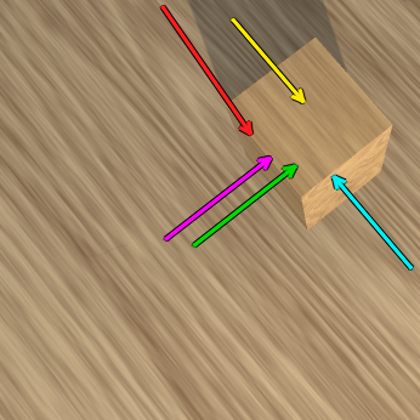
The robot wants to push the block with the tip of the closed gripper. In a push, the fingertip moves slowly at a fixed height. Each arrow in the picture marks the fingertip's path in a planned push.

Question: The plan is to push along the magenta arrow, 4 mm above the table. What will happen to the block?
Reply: It slides, and turns clockwise by about 25° (seen from above).
